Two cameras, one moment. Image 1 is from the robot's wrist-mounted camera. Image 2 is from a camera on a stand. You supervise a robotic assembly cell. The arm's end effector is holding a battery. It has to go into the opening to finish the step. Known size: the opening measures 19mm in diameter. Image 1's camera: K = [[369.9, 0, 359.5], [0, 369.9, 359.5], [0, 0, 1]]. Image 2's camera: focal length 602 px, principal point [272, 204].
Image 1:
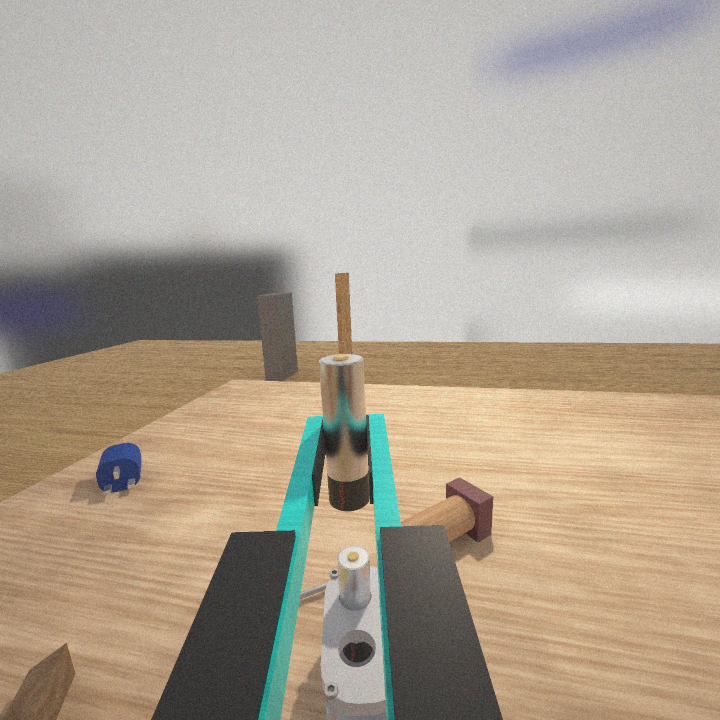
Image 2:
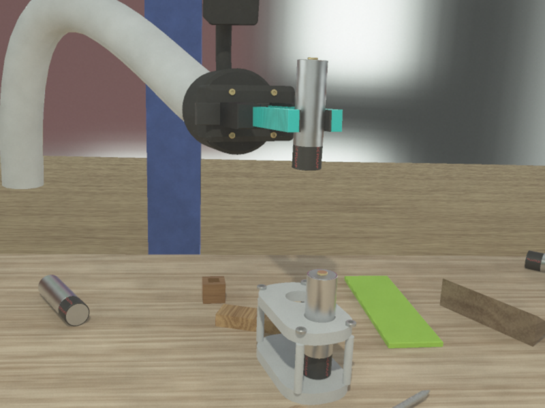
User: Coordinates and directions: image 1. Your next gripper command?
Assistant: It's lined up and straight, so push it straight in.

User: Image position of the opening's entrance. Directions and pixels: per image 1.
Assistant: [357, 647]

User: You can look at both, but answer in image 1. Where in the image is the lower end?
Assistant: [349, 499]

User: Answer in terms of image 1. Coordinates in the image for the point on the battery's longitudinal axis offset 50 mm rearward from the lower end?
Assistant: [343, 393]

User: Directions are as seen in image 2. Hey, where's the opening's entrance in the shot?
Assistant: [299, 296]

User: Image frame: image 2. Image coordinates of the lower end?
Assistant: [306, 168]

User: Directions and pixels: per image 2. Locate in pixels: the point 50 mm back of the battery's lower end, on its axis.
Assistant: [311, 85]

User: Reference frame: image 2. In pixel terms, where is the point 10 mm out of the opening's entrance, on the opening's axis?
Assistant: [300, 282]

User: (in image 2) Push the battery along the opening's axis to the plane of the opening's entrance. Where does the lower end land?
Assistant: [299, 296]

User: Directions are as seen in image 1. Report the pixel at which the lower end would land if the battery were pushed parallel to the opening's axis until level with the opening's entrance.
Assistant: [357, 647]
